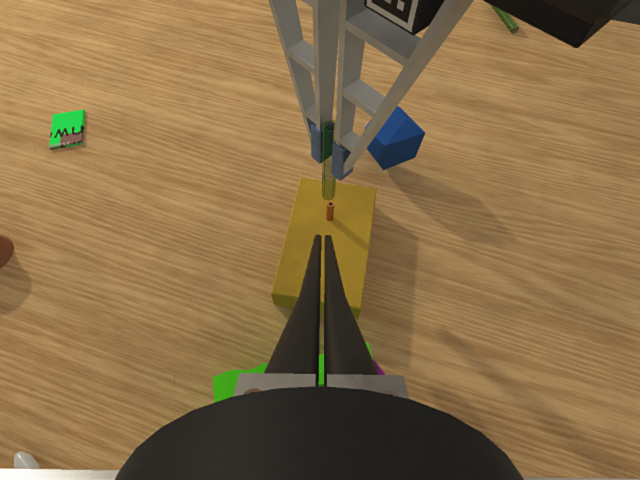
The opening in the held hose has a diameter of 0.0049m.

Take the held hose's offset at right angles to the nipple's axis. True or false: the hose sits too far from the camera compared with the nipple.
False
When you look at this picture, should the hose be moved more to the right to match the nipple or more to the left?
right
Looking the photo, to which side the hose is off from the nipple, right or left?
Left
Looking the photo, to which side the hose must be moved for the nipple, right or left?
Right
